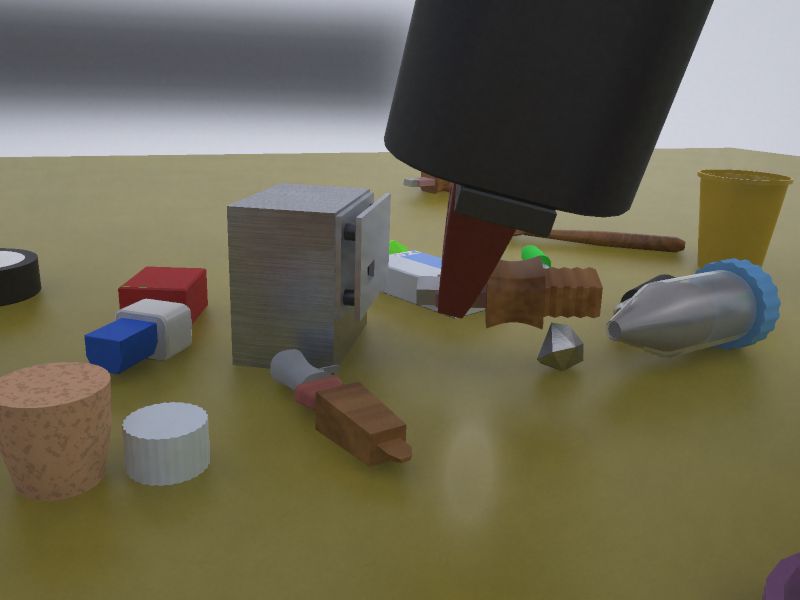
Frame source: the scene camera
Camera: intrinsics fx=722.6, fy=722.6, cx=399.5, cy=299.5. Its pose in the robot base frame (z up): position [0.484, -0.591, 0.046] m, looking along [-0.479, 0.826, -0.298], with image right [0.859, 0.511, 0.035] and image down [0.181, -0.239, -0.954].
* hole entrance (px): [370, 272]
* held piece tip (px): [417, 290]
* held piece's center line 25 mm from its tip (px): [499, 291]
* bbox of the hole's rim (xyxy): [367, 259, 374, 285]
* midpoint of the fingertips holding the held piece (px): [450, 296]
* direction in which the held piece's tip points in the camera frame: [-1.00, -0.01, 0.09]
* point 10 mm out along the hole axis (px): [402, 274]
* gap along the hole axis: 14.9 mm
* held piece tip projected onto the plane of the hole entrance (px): [370, 286]
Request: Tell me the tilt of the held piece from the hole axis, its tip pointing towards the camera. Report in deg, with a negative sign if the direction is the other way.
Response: +3
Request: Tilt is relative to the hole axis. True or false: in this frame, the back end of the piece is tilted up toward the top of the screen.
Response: True
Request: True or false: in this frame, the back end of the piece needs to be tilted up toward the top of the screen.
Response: False
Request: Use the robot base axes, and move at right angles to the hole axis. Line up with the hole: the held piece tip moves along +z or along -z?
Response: +z
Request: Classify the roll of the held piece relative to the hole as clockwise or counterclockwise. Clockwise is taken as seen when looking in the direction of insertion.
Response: counterclockwise
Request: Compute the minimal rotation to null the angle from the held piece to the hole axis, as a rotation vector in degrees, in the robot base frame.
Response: [-1, 3, -4]
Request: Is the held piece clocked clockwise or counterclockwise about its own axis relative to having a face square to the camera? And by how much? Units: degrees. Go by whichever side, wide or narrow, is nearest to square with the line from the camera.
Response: 25° counterclockwise
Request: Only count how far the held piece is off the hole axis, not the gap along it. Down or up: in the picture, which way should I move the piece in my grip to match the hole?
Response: up
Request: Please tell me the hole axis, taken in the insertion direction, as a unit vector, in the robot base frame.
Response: [-0.93, -0.36, 0.00]
